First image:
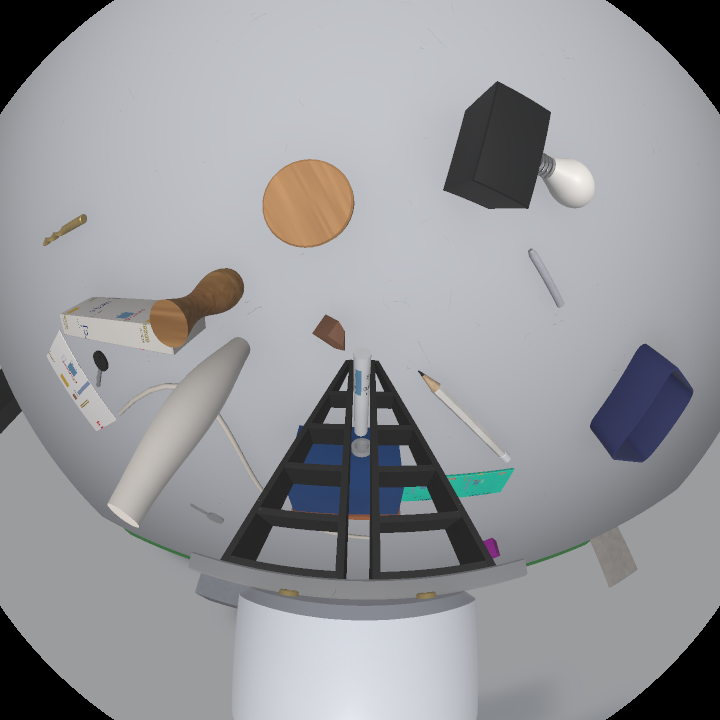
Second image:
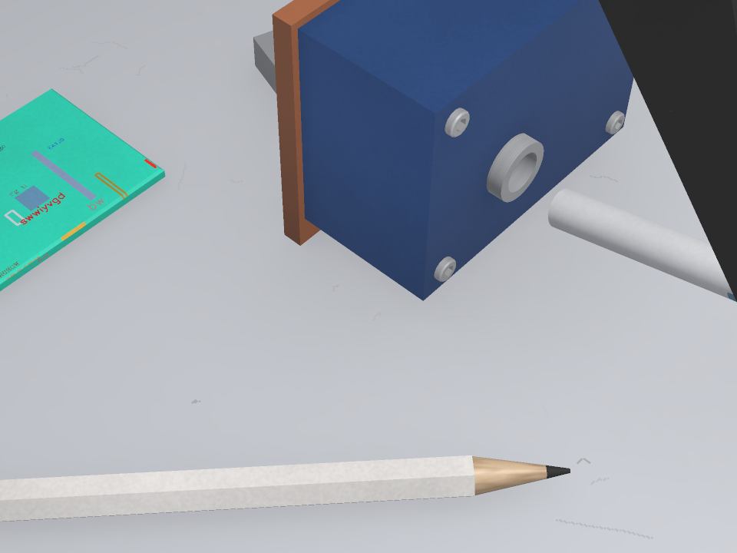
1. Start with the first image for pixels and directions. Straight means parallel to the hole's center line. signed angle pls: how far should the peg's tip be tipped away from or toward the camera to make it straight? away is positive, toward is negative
-14°
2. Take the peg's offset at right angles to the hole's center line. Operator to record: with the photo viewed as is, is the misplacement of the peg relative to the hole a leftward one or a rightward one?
Leftward
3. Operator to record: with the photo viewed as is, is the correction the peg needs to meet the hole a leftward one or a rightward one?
Rightward
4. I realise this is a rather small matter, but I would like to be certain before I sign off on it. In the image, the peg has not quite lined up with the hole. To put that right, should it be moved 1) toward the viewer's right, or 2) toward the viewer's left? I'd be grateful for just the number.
1
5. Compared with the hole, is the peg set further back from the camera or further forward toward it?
Further back
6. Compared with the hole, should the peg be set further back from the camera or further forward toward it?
Further forward
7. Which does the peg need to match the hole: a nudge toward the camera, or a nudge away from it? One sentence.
It needs a nudge toward the camera.
